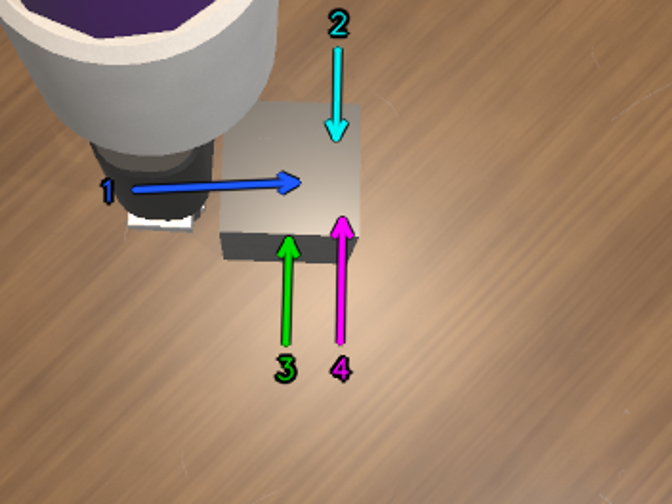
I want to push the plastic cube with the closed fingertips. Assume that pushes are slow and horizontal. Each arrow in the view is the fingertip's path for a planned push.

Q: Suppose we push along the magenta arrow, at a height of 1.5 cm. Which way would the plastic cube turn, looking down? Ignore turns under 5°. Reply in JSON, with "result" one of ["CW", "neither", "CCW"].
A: {"result": "CCW"}
